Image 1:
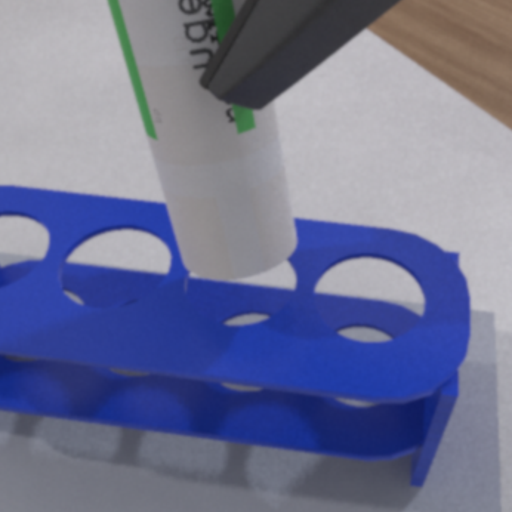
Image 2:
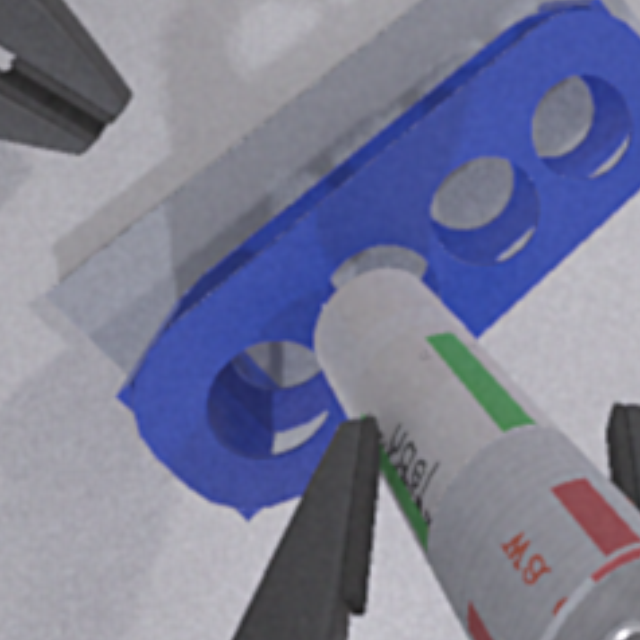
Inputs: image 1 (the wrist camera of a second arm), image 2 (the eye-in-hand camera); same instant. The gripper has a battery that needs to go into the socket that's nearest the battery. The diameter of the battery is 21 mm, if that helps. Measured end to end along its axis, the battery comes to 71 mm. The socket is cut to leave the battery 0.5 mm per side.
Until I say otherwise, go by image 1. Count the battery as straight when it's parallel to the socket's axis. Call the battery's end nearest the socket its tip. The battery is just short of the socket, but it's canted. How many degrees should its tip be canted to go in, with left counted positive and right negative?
+4°
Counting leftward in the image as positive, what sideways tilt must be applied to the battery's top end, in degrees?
-4°
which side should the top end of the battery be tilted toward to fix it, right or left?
right
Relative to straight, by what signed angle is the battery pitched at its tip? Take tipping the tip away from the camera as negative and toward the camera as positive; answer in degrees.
+18°
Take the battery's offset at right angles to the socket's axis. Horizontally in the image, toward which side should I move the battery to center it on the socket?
The left.
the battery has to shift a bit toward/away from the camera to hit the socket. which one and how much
away, 1.6 mm
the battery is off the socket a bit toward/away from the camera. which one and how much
toward, 1.6 mm
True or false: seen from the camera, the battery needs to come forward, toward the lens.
False
